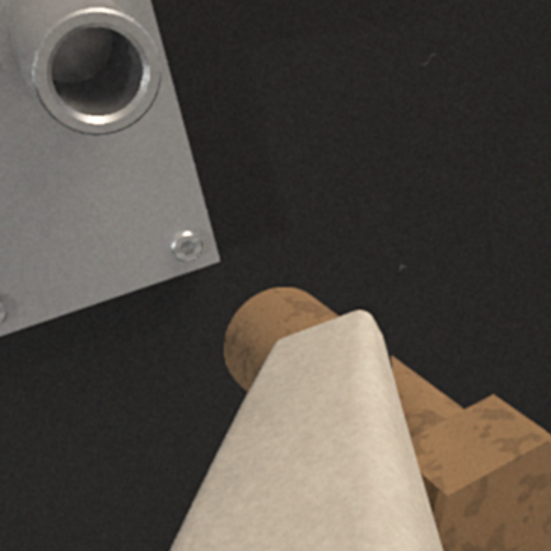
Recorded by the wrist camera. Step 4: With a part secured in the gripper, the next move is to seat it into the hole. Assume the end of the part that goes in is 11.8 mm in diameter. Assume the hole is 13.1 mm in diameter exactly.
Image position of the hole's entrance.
[98, 73]
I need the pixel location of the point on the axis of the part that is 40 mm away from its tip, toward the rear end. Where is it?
[470, 507]
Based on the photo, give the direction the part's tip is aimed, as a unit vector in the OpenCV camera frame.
[-0.48, -0.32, 0.82]
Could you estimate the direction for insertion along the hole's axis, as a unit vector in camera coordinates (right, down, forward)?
[-0.41, -0.38, 0.83]
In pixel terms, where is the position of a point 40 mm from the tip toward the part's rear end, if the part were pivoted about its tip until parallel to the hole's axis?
[433, 540]
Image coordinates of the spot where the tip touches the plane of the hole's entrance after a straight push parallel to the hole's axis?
[130, 158]
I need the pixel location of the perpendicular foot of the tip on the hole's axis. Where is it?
[233, 222]
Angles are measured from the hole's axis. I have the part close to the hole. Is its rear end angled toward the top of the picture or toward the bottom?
Top
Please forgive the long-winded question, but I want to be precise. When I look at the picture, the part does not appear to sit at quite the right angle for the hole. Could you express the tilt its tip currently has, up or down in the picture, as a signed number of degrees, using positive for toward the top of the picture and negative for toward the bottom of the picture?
-2.9°
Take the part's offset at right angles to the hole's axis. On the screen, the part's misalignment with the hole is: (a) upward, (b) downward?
(b) downward
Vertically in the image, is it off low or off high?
Low
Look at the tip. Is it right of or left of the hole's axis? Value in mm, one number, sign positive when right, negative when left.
3.3
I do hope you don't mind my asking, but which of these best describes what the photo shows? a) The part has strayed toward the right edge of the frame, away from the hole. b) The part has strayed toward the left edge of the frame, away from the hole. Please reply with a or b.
a
